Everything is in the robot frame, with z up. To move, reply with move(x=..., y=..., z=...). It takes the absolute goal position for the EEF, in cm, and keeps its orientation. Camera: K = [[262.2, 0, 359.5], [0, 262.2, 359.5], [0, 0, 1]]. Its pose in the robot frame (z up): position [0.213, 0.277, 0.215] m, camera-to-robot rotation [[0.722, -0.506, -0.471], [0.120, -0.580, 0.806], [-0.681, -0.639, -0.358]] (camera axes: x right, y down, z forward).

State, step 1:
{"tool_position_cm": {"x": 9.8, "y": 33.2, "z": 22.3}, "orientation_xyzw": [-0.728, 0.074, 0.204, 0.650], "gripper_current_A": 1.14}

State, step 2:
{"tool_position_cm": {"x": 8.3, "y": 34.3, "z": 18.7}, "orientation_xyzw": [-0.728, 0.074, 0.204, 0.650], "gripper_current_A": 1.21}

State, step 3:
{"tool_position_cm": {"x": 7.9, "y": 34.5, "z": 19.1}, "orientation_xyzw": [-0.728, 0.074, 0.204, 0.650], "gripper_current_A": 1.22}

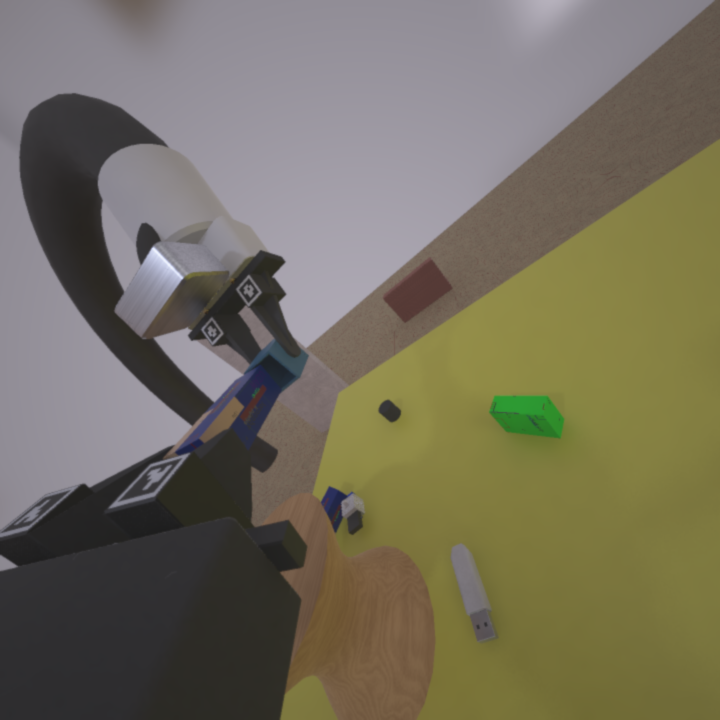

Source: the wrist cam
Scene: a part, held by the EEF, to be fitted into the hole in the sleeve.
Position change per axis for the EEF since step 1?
{"x": -1.9, "y": 1.3, "z": -3.2}

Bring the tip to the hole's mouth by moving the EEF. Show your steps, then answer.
Now at {"x": 7.9, "y": 34.5, "z": 19.1}
Move by {"x": 1.0, "y": 0.5, "z": -0.2}
x: 7.9 + 1.0 = 8.9
y: 34.5 + 0.5 = 35.0
z: 19.1 - 0.2 = 18.9
So: move(x=8.9, y=35.0, z=18.9)
